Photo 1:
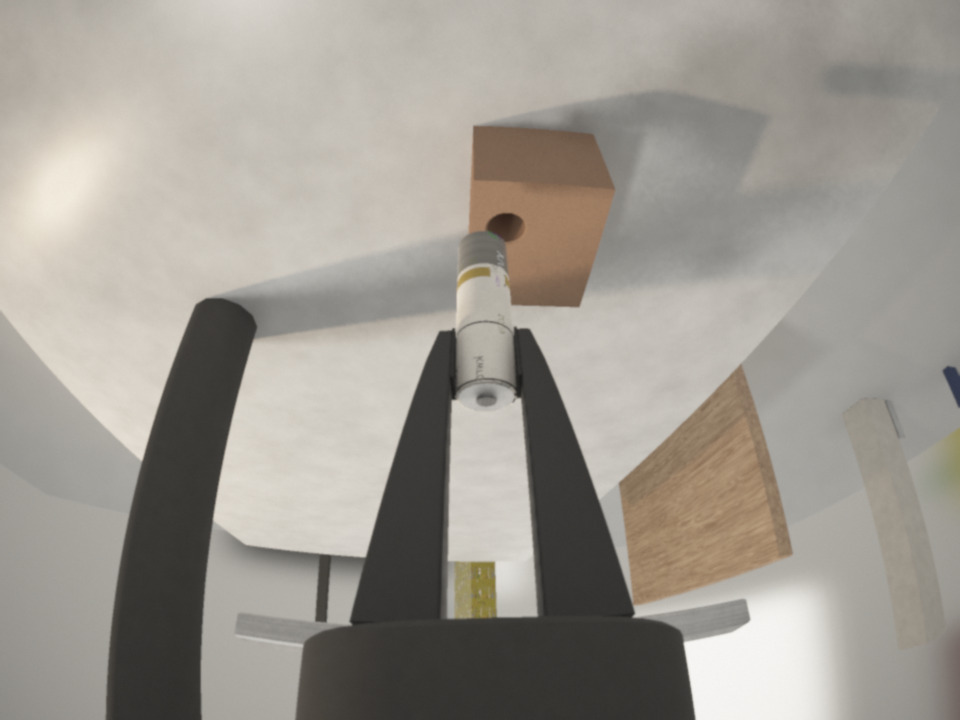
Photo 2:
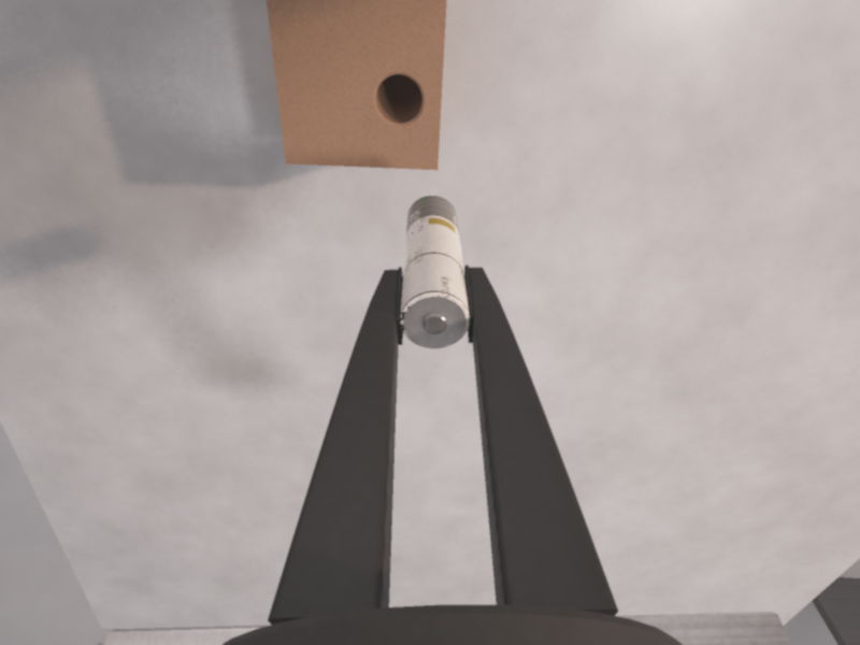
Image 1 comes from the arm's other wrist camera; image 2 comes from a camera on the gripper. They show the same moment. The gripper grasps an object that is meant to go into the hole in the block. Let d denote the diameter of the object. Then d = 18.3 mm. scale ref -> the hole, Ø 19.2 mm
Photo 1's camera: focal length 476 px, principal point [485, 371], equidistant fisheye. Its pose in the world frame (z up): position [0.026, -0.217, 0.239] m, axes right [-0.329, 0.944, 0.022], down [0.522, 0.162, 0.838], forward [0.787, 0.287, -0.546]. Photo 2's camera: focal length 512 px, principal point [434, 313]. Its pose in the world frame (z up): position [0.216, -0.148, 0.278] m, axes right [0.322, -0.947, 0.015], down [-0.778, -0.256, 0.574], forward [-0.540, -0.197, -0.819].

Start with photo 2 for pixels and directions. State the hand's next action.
Move the object 15.0 mm left and 29.6 mm to the near side. Then guide it straight in.
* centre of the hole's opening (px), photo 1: [506, 229]
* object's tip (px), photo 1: [482, 248]
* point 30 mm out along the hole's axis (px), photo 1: [509, 271]
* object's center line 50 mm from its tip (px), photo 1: [485, 356]
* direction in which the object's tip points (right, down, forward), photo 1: [-0.02, -0.84, 0.55]
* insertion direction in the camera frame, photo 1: [-0.02, -0.84, 0.55]
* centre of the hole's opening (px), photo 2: [399, 100]
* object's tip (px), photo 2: [432, 218]
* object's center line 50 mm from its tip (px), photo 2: [434, 292]
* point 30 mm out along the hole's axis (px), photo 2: [395, 119]
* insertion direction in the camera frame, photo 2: [-0.01, -0.57, 0.82]
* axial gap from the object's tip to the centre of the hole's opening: 48.2 mm
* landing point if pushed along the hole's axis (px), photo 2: [430, 172]
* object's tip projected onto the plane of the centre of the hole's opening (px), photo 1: [480, 178]

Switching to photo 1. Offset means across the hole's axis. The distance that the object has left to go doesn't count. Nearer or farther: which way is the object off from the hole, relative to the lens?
Nearer

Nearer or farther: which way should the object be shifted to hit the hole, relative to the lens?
Farther
